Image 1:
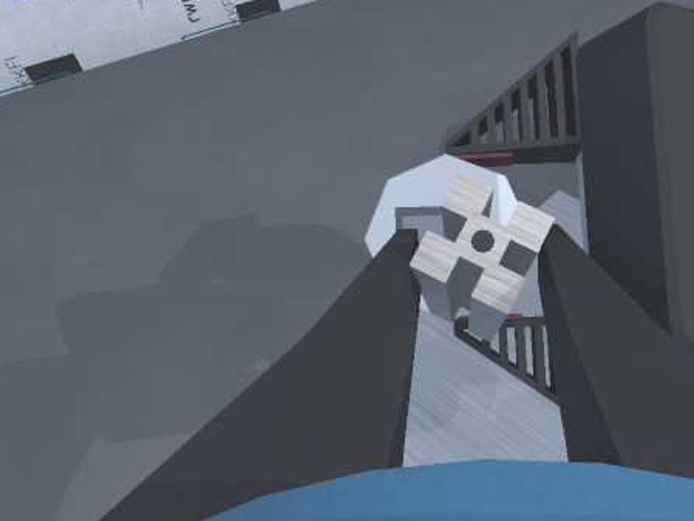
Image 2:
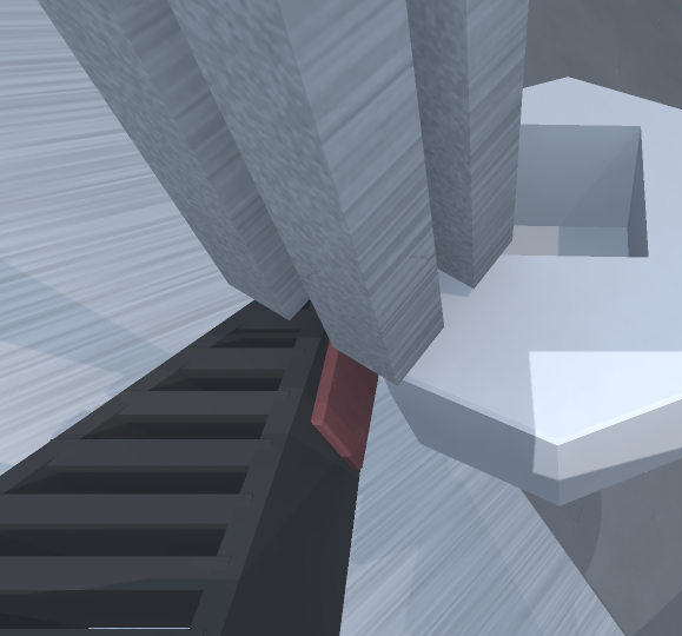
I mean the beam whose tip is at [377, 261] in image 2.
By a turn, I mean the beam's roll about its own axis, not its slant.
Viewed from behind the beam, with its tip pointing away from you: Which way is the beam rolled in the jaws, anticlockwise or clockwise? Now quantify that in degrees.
clockwise, 28.2°
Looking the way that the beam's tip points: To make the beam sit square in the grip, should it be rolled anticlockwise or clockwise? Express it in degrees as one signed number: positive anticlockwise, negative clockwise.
28.2
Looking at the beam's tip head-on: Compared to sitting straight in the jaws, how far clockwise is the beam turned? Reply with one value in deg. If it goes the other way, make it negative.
-28.2
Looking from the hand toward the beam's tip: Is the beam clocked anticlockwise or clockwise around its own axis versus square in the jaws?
clockwise
